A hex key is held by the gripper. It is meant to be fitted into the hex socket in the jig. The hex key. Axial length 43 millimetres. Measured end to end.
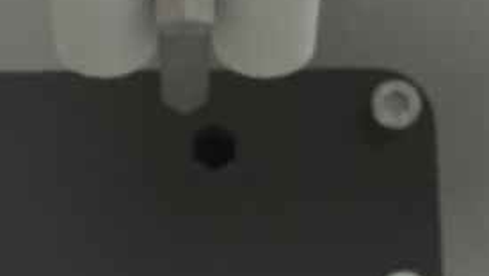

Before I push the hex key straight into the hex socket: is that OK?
No. Tilt the hex key's top 2° left, pivoting on its lower end. Shift the hex key 0.003 m right and 0.004 m toward the bottom of the picture. Then push it straight in.
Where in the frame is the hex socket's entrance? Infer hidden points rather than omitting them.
(214, 146)
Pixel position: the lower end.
(184, 90)
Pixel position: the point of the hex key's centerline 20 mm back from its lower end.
(184, 50)
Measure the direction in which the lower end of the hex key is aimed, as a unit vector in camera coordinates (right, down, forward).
[0.00, 0.23, 0.97]
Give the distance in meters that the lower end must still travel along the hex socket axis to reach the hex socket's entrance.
Unclear from nearly end-on: roughly 0.013 to 0.030 m. A side view would help.
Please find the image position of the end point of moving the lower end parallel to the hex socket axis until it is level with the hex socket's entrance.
(190, 118)
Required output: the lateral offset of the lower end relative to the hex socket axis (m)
0.005
